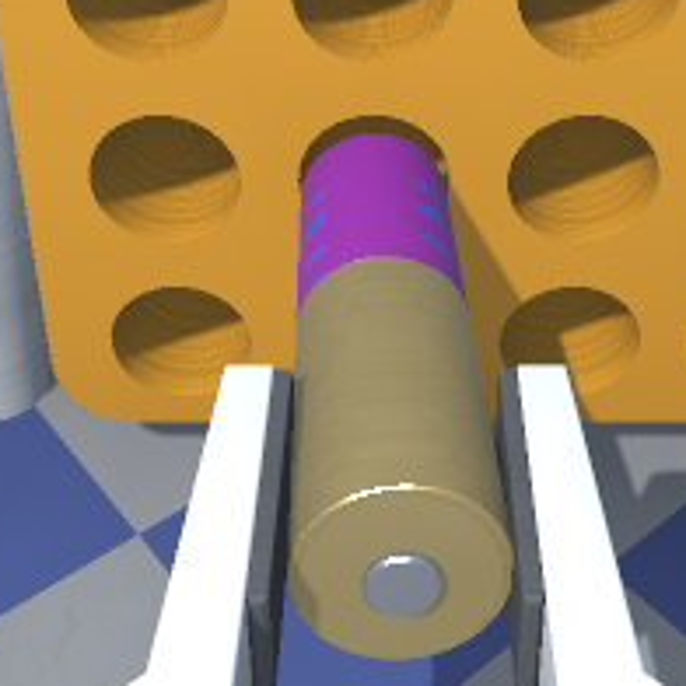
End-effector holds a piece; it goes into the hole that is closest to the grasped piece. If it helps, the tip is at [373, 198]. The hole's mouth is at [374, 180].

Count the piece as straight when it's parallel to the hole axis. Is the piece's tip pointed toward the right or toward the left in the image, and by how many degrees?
Toward the left, 3°
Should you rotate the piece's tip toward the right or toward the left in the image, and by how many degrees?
Toward the right, 3°
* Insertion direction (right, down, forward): [0.00, -0.46, 0.89]
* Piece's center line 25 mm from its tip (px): [380, 297]
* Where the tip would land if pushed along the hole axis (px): [373, 189]
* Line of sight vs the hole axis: 34 degrees
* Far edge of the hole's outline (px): [372, 241]
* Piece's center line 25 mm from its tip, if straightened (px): [370, 311]
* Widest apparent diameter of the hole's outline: 151 px
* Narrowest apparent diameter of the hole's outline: 126 px
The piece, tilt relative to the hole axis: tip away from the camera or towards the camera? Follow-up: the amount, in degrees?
5 degrees away
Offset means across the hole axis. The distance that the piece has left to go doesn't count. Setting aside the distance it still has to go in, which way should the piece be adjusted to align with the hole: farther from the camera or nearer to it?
Nearer
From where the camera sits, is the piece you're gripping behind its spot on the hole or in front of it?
Behind
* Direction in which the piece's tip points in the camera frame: [-0.05, -0.38, 0.92]
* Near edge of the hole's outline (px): [375, 115]
